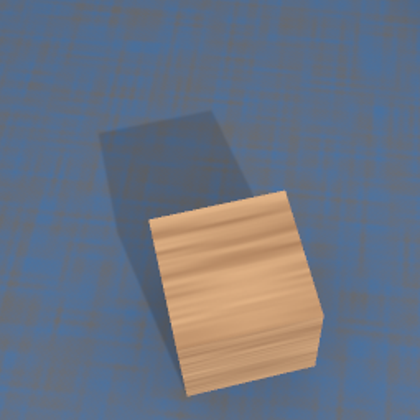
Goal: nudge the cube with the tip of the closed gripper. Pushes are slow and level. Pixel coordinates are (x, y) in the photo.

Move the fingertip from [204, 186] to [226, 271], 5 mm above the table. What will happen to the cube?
It slides along with almost no turn.
